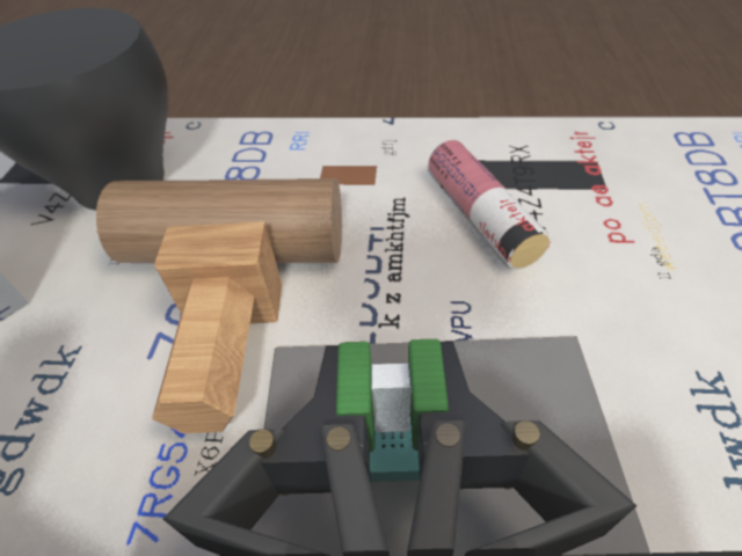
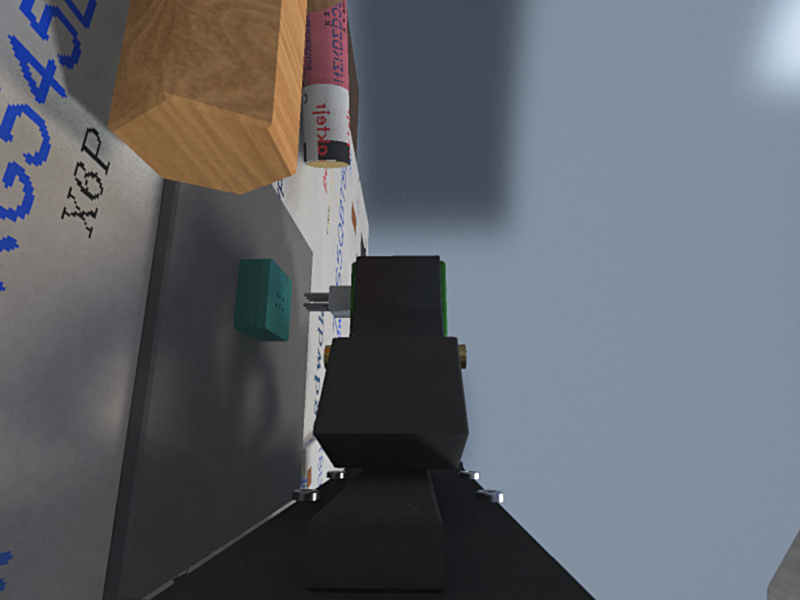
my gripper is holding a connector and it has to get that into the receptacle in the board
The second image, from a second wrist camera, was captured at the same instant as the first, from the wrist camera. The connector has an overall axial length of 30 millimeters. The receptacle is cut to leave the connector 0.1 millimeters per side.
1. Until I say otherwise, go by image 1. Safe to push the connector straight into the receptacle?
Yes. It's lined up and straight, so push it straight in.
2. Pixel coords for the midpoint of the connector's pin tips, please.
(392, 431)
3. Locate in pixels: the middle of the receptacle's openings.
(392, 441)
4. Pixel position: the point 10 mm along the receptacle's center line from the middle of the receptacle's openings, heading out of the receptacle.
(392, 425)
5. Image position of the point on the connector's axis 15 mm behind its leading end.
(391, 405)
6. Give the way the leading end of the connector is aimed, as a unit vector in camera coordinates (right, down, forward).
[0.04, 0.66, 0.75]
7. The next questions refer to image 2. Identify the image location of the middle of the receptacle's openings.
(280, 302)
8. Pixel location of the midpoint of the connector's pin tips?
(306, 302)
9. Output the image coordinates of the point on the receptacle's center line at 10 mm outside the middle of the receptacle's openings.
(320, 302)
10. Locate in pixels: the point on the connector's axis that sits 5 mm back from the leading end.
(326, 302)
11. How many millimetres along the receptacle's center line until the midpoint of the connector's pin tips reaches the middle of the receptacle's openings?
7 mm
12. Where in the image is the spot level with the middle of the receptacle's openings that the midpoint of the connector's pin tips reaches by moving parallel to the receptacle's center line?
(280, 302)
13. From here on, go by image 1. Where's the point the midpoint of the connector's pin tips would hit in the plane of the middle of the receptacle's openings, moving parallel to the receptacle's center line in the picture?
(392, 441)
